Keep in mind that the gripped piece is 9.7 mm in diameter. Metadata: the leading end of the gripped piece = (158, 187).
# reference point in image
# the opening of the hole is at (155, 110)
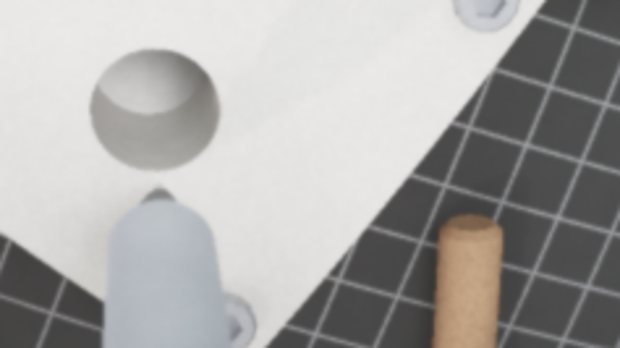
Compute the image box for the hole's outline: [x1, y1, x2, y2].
[89, 47, 220, 172]
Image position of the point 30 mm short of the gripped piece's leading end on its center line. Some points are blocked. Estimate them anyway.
(165, 313)
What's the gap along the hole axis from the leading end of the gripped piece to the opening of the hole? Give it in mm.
2.2 mm
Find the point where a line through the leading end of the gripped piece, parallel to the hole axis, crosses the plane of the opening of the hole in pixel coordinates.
(157, 180)
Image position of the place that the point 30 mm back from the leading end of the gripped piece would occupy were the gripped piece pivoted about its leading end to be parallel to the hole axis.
(173, 307)
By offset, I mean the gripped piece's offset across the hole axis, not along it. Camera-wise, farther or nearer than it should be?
Farther
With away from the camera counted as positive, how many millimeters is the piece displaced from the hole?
7.5 mm
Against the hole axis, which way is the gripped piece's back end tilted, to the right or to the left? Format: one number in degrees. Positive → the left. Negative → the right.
1
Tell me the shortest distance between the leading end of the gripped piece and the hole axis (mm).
7.5 mm
